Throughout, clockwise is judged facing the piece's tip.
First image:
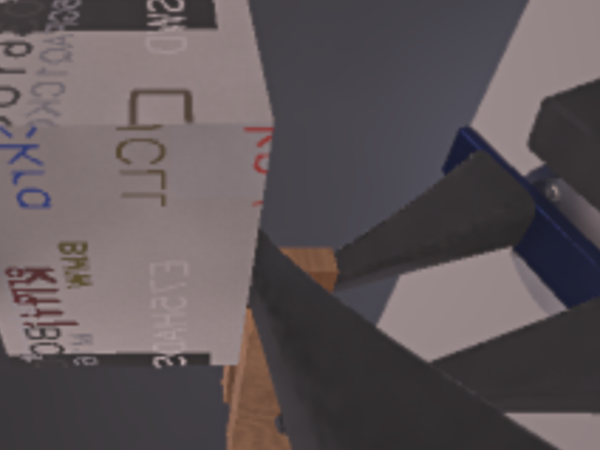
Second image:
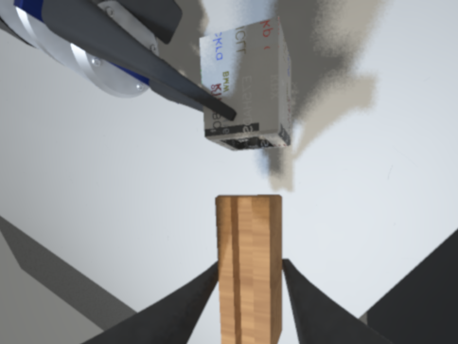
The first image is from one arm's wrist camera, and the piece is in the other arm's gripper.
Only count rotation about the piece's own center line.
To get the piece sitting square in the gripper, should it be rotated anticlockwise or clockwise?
anticlockwise
